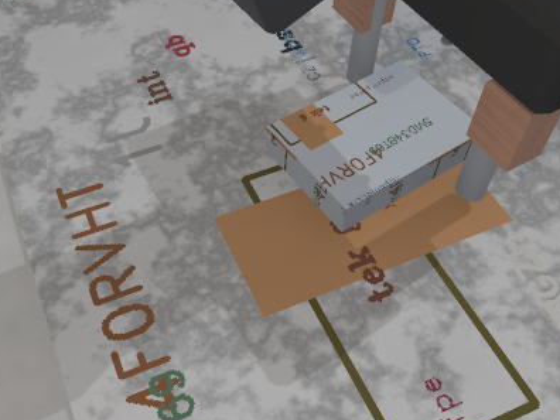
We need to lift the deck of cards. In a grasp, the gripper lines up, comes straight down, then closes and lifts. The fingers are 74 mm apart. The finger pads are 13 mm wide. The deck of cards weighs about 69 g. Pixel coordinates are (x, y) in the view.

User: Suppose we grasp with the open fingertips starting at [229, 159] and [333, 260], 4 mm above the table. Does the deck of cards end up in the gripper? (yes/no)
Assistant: no
